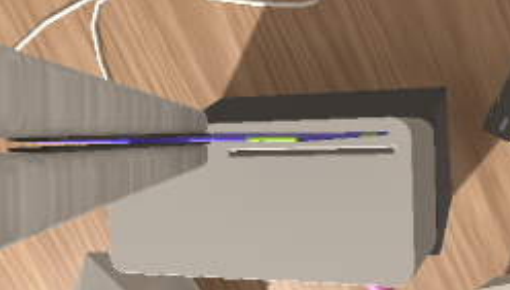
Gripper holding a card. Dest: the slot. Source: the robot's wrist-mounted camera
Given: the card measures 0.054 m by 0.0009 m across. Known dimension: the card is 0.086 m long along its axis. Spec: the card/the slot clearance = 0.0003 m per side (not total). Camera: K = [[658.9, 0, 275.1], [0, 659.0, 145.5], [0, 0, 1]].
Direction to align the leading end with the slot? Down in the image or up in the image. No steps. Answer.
Down
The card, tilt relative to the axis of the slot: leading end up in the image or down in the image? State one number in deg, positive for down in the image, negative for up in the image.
0.0
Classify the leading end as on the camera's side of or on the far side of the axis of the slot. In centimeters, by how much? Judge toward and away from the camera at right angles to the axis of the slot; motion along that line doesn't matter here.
Camera's side, 0.08 cm
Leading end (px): (300, 133)
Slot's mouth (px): (307, 151)
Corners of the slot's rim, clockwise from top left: (231, 150), (390, 147), (390, 152), (232, 155)
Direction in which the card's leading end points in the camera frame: [0.34, -0.03, 0.94]
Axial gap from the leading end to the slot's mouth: 0.90 cm
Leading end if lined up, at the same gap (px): (299, 152)
